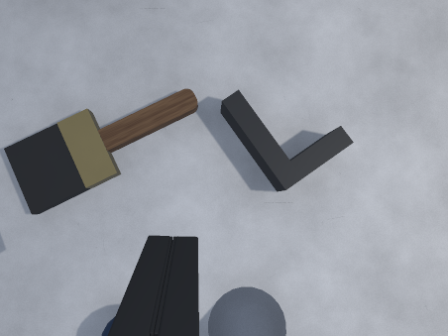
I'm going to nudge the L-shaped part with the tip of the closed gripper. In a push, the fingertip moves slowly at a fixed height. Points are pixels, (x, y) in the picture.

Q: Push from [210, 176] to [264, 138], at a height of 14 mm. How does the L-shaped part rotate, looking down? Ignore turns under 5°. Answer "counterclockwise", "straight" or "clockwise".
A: clockwise
